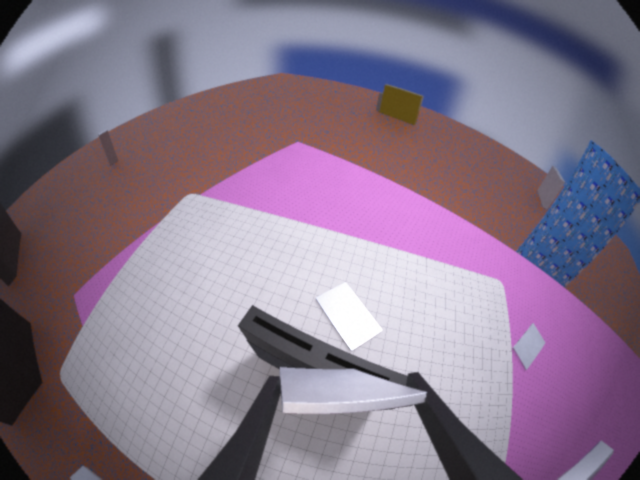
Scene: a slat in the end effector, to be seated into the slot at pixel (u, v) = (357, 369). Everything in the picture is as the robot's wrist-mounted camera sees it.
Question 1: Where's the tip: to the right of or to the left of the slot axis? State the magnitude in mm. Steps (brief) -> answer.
Tip at x=317, y=371, slot at x=357, y=369
Gap along the axis ≈ 13.0 mm
Pushed straight in, it lands at x=316, y=374
Its miss has a component of 41.8 px to the left
Scale that way ≈ 1.49 px/mm
Offset = 41.8 / 1.49 = 28.1 mm
Answer: Left, 28.1 mm
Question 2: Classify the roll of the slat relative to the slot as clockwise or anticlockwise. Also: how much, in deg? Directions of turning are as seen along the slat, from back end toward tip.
Anticlockwise, 25 deg
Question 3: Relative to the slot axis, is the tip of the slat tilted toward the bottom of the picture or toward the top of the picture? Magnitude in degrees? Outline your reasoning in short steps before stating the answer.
Tip at x=317, y=371
50 mm back along its center line: x=337, y=388
If it were straight, that would be at x=324, y=352
The difference has a component of 34.5 px toward the bottom of the picture
At about 2.28 px/mm, that's 34.5 / 2.28 = 15.1 mm
Its back end leans asin(15.1 / 50) = 18° that way, so its tip points toward the top of the picture
Answer: Up, 18 deg
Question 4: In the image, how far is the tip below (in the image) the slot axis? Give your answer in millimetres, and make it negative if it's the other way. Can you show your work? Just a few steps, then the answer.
Tip at x=317, y=371, slot at x=357, y=369
Gap along the axis ≈ 13.0 mm
Pushed straight in, it lands at x=316, y=374
Its miss has a component of 5.5 px toward the bottom of the picture
Scale that way ≈ 1.41 px/mm
Offset = 5.5 / 1.41 = 3.9 mm
Answer: 3.9
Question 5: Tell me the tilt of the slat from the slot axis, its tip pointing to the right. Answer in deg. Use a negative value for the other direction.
-6
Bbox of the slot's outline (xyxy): [324, 352, 390, 384]
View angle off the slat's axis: 13 deg
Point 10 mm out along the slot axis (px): x=361, y=366
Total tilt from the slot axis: 19 deg
